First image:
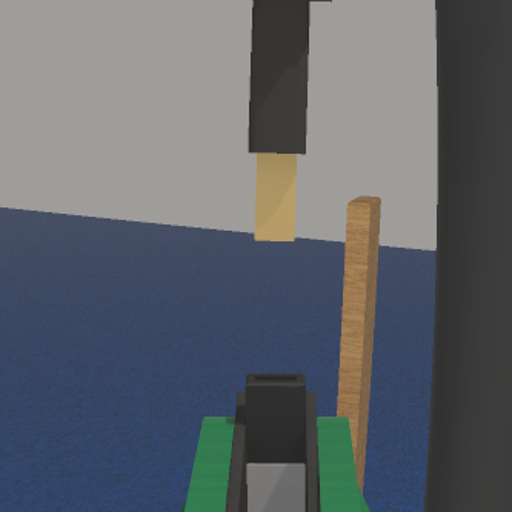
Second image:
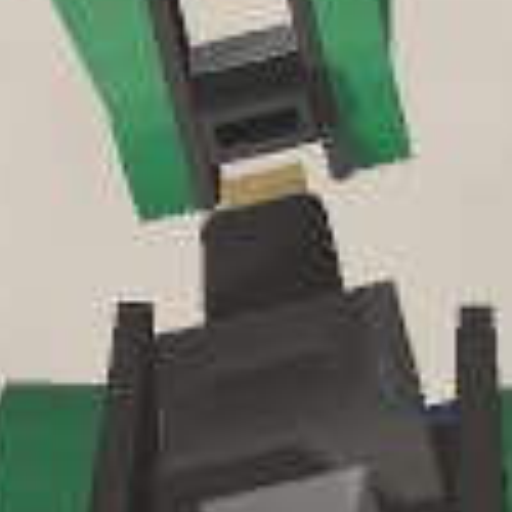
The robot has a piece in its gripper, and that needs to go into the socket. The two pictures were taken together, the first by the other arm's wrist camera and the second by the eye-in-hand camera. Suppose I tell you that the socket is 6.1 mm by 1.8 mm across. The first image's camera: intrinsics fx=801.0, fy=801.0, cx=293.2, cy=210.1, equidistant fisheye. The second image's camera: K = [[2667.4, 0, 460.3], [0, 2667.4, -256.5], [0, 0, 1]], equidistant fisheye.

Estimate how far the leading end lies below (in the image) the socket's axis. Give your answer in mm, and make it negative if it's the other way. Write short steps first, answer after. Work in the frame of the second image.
Leading end at [262, 177], socket at [257, 128]
Gap along the axis ≈ 20.6 mm
Pushed straight in, it lands at [251, 105]
Its miss has a component of 23.3 px up in the image
Scale that way ≈ 13.54 px/mm
Offset = 23.3 / 13.54 = 1.7 mm
Answer: -1.7

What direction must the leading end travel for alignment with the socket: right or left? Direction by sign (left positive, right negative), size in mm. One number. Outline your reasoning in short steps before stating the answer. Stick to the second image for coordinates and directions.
Leading end at [262, 177], socket at [257, 128]
Gap along the axis ≈ 20.6 mm
Pushed straight in, it lands at [251, 105]
Its miss has a component of 5.8 px left
Scale that way ≈ 13.94 px/mm
Offset = 5.8 / 13.94 = 0.4 mm
Answer: -0.4

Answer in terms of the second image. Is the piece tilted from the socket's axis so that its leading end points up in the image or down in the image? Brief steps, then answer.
Leading end at [262, 177]
30 mm back along its center line: [283, 375]
If it were straight, that would be at [285, 320]
The difference has a component of 56.0 px down in the image
At about 17.67 px/mm, that's 56.0 / 17.67 = 3.2 mm
Its tail end leans asin(3.2 / 30) = 6° that way, so its leading end points up in the image
Answer: Up

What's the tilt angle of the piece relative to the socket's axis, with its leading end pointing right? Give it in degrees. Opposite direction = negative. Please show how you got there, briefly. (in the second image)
Leading end at [262, 177]
30 mm back along its center line: [283, 375]
If it were straight, that would be at [285, 320]
The difference has a component of 3.1 px left
At about 18.74 px/mm, that's 3.1 / 18.74 = 0.2 mm
Its tail end leans asin(0.2 / 30) = 0° that way
Answer: 0
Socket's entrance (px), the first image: [275, 378]
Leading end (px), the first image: [274, 240]
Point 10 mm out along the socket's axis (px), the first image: [275, 311]
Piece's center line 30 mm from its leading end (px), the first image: [280, 19]
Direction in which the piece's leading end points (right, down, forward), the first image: [-0.03, 1.00, 0.07]
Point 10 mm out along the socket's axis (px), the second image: [263, 162]
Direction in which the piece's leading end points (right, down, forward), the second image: [-0.11, -0.20, 0.97]
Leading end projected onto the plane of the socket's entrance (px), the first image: [275, 382]
